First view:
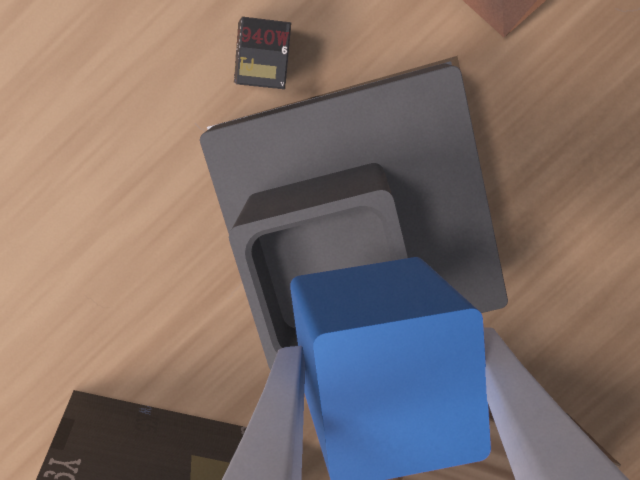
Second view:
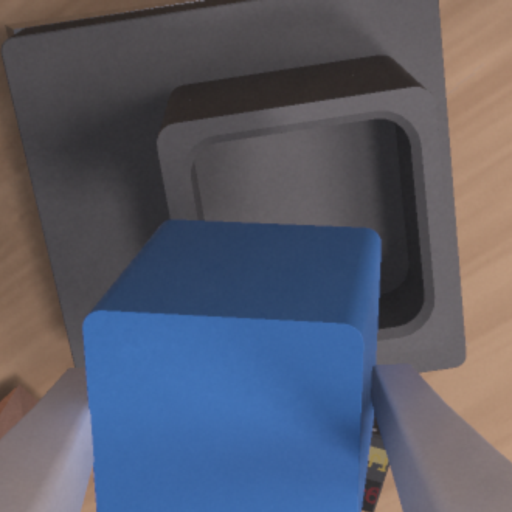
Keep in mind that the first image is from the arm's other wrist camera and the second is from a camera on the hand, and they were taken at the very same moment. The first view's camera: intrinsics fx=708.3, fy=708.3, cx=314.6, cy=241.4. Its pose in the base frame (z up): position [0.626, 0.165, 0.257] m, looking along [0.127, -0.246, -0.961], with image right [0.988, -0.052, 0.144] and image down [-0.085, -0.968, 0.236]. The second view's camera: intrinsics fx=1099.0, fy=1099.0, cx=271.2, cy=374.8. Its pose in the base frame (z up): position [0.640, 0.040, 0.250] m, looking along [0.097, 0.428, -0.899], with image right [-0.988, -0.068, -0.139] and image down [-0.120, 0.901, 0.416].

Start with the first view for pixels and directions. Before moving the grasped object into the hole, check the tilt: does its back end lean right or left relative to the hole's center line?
Right
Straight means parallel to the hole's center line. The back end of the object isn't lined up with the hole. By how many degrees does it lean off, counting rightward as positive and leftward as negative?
+10°
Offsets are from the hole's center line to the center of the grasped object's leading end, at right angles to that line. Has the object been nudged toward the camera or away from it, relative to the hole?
Toward it
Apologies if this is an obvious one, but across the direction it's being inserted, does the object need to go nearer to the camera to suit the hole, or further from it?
further
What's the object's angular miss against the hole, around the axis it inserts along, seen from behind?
8 degrees clockwise
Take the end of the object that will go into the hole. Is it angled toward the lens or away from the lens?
Away from the lens
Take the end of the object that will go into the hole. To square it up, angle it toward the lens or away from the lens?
Toward the lens
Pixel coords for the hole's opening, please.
[328, 286]
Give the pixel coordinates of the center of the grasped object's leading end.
[364, 330]
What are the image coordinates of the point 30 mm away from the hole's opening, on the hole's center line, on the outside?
[327, 327]
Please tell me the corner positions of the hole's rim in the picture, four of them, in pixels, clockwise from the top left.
[245, 240], [378, 207], [409, 331], [282, 360]
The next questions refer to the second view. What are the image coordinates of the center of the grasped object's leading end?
[268, 328]
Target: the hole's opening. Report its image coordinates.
[311, 240]
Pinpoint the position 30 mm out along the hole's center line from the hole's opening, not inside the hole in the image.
[325, 296]
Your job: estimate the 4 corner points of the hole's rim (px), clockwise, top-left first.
[185, 149], [409, 115], [428, 325], [221, 356]
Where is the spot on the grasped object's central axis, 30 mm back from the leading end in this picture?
[232, 419]
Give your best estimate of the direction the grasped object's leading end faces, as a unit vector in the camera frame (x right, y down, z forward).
[0.14, -0.41, 0.90]
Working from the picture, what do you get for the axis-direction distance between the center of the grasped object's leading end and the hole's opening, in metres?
0.0385 m
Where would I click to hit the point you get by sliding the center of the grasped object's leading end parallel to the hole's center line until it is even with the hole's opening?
[260, 252]
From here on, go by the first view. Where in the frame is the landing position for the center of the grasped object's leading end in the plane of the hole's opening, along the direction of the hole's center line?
[359, 276]
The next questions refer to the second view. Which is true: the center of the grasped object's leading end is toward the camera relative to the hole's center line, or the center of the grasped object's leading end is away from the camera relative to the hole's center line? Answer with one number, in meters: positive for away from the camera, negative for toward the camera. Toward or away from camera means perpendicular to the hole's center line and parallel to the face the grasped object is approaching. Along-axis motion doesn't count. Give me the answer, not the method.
0.0003
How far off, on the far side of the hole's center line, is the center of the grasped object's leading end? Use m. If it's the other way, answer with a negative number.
0.0003
